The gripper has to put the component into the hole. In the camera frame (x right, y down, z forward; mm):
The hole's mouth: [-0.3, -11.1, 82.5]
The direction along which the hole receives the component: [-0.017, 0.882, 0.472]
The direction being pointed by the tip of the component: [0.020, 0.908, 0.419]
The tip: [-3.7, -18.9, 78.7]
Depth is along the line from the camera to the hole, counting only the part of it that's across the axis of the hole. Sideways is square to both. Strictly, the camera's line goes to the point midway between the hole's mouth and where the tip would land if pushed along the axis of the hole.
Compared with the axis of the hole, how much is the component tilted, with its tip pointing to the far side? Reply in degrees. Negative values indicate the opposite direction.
-3

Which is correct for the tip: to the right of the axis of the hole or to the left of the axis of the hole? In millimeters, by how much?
left, 3.6 mm

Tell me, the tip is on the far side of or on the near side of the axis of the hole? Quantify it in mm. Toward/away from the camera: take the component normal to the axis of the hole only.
far side, 0.3 mm

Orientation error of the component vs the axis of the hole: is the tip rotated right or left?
right
